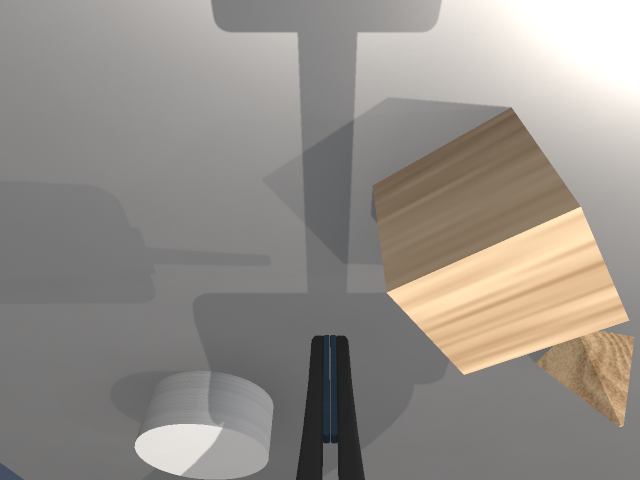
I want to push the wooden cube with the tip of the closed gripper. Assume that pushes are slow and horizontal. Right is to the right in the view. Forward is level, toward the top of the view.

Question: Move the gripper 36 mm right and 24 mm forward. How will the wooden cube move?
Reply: It slides along with almost no turn.

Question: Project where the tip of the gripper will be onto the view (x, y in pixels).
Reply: [455, 291]

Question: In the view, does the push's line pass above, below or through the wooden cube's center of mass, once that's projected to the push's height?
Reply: Through it

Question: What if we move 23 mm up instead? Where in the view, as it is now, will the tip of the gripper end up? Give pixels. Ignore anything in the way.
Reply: [330, 407]

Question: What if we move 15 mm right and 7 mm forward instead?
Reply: [378, 326]

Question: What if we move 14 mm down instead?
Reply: [329, 305]

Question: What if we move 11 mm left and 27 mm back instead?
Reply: [297, 382]

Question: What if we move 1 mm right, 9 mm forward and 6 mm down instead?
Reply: [334, 306]

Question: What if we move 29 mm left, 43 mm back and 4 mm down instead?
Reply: [255, 394]
